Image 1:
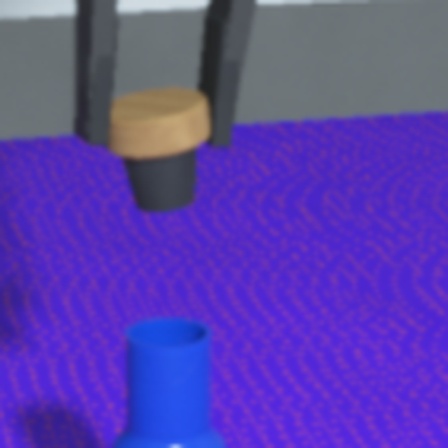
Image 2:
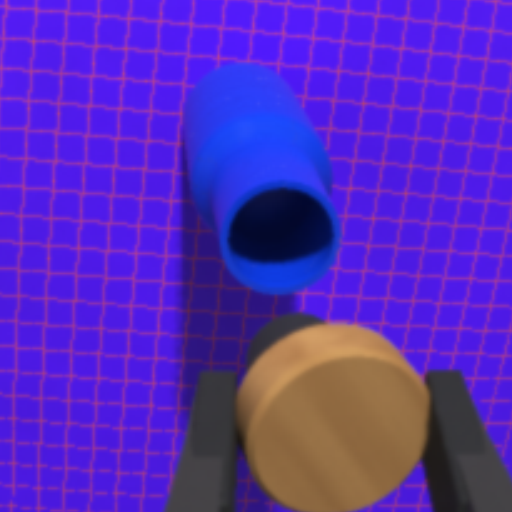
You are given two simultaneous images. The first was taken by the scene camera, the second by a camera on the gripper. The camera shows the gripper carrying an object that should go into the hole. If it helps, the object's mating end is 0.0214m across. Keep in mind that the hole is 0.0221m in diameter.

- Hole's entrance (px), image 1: [168, 332]
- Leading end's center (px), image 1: [165, 201]
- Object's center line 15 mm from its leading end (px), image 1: [159, 152]
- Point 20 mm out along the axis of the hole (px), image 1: [167, 266]
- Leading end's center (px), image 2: [293, 357]
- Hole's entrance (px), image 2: [281, 238]
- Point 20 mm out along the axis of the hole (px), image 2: [294, 277]
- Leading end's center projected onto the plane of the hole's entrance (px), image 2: [270, 275]
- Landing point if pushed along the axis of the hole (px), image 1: [166, 322]
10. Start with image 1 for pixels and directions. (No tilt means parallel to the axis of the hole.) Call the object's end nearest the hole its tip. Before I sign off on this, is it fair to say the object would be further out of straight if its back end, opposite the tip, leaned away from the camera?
No
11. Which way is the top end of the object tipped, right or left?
It's tipped left.
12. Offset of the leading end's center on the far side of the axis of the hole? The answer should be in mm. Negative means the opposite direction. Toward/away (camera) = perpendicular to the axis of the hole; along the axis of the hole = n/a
+8.5
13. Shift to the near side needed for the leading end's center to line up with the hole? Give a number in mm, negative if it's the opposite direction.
+8.5
